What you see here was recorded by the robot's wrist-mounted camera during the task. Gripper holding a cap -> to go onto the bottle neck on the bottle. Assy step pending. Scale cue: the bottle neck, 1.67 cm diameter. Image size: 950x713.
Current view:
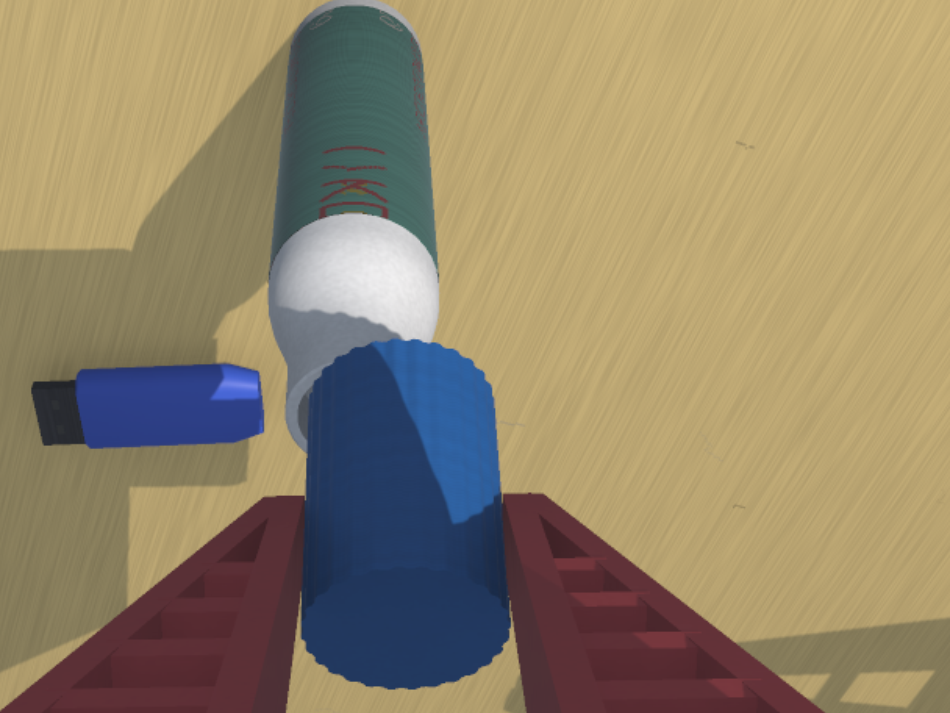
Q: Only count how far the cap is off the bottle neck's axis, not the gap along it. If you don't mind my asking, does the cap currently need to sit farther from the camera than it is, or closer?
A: farther

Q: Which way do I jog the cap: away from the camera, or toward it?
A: away

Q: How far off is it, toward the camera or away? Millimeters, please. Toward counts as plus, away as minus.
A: +9.3 mm

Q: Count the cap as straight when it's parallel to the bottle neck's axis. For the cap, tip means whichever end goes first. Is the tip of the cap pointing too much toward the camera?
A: Yes

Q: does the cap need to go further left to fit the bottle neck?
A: yes
